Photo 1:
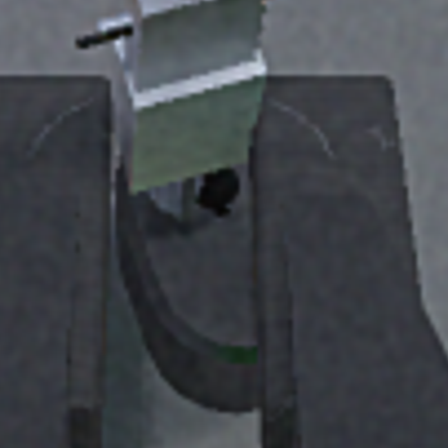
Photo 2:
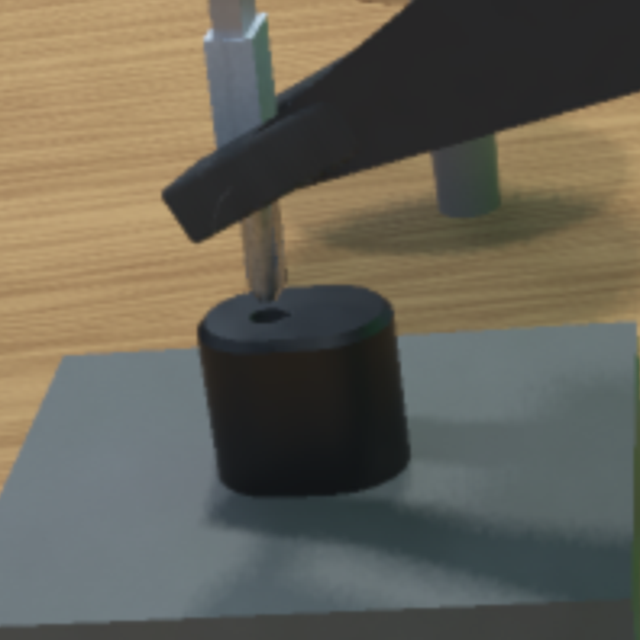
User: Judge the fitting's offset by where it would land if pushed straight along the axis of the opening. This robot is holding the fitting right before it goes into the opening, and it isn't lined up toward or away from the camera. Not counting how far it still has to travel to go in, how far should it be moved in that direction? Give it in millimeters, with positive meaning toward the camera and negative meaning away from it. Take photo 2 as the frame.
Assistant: -4 mm
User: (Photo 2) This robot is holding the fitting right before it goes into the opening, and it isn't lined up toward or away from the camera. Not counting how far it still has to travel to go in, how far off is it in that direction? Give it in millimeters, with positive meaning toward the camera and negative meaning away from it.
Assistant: +4 mm
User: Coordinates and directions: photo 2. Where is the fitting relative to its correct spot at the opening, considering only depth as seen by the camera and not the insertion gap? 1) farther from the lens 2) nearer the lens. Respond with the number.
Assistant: 2
